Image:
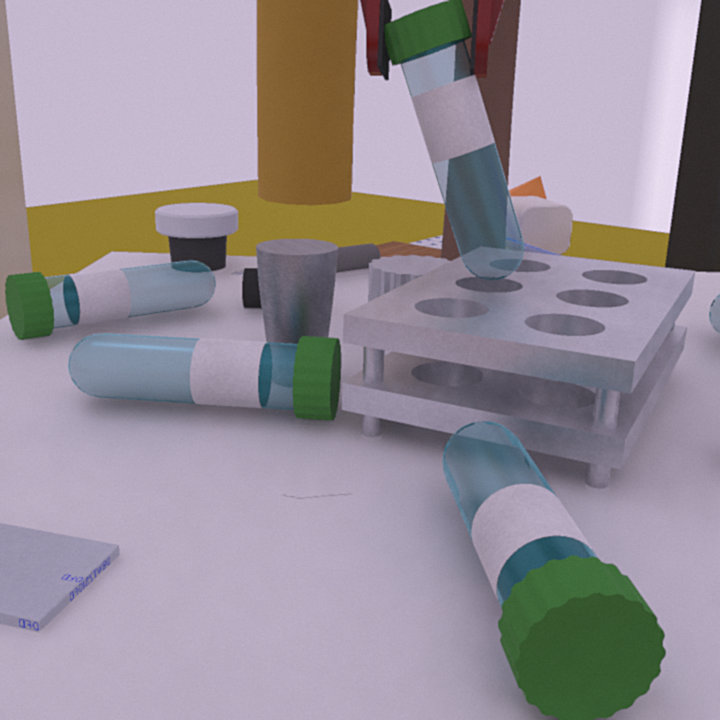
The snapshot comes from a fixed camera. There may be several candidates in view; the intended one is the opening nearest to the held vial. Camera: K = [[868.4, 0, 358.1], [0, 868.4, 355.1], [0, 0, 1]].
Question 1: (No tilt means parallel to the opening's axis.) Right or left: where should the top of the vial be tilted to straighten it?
right
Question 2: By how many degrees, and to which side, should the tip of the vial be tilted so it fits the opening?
21° to the left
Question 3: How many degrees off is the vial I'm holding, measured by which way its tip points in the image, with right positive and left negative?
21°
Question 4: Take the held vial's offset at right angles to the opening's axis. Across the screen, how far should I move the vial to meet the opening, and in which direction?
3.0 mm to the left
